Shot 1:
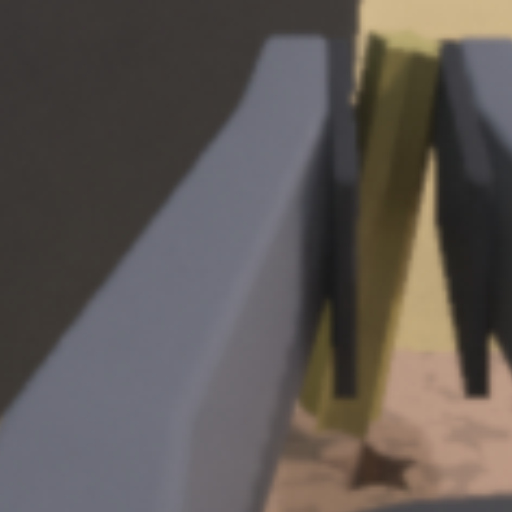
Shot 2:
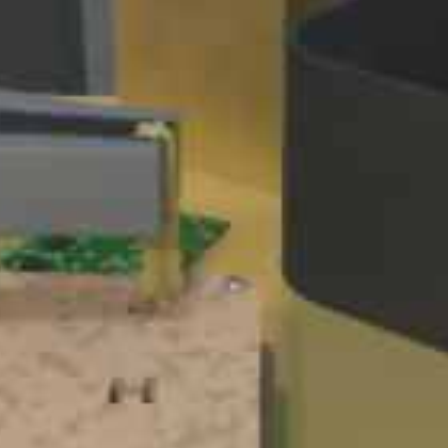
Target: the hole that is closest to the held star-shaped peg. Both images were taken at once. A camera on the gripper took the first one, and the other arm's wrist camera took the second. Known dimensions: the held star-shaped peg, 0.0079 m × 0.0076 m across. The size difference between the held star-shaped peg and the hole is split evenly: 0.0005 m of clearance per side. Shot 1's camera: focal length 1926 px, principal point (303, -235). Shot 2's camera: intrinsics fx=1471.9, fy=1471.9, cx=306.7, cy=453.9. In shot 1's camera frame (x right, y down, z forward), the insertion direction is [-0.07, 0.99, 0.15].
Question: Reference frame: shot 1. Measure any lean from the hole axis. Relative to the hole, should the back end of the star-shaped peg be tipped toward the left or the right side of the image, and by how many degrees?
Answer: Toward the left side, 6 degrees
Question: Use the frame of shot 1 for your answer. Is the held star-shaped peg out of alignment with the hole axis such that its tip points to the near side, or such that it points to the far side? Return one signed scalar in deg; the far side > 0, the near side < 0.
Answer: 0
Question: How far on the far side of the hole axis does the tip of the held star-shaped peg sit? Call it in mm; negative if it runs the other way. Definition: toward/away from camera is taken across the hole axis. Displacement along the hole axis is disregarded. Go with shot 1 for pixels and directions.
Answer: 3
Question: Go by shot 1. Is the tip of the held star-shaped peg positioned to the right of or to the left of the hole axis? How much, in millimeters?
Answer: left, 3 mm
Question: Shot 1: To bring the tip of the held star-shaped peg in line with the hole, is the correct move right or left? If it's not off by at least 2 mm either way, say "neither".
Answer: right
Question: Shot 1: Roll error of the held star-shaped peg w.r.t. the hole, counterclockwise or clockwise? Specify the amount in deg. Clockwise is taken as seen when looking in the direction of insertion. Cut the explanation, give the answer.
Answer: clockwise, 7 degrees
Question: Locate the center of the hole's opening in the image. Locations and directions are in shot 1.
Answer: (371, 468)
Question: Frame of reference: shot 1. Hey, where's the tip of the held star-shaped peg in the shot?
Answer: (339, 419)
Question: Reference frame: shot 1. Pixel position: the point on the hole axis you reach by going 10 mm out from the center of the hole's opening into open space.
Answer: (379, 367)
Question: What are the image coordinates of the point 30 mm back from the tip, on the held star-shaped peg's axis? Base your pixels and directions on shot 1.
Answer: (396, 119)
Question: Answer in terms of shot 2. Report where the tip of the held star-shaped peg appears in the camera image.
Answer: (162, 288)
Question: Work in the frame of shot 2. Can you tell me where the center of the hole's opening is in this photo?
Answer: (144, 306)
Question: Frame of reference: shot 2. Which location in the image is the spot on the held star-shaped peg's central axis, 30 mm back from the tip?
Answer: (154, 163)
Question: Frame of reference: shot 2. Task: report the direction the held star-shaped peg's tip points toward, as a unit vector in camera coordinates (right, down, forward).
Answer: [-0.01, 0.75, 0.66]
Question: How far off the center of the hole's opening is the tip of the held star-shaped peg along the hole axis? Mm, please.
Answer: 3 mm
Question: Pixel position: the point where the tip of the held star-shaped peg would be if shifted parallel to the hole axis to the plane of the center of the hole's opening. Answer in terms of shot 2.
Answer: (163, 300)
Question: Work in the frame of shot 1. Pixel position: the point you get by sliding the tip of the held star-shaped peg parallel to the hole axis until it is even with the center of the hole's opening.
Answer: (337, 448)
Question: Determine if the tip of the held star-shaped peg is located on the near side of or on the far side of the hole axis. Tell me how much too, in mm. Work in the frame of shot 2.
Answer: far side, 2 mm
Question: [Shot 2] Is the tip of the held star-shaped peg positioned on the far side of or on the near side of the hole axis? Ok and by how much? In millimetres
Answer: far side, 2 mm
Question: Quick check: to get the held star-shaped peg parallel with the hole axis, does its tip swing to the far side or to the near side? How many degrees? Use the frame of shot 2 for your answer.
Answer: near side, 6 degrees
